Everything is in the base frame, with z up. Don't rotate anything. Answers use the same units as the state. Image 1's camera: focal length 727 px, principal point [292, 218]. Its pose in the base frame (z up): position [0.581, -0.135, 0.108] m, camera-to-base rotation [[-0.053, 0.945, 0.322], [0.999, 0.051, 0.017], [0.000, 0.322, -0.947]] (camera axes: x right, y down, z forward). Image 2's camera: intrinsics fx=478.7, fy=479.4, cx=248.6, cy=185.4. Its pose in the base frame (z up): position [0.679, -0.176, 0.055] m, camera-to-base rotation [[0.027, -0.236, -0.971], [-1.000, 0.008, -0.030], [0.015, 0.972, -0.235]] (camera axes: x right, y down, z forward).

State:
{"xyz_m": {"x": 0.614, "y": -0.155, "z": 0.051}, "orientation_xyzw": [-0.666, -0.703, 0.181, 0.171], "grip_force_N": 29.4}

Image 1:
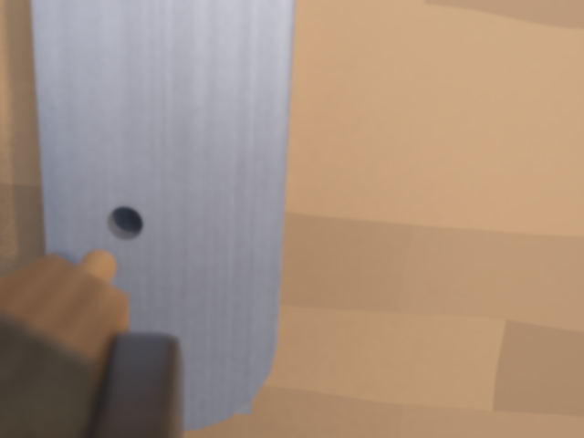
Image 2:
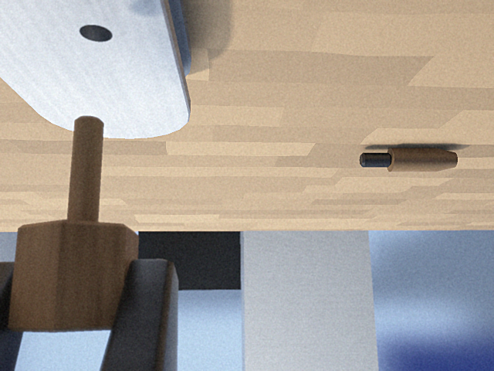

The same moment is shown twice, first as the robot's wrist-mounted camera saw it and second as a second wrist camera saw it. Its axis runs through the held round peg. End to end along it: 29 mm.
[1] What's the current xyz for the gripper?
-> {"x": 0.614, "y": -0.155, "z": 0.051}

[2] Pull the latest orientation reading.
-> [-0.666, -0.703, 0.181, 0.171]
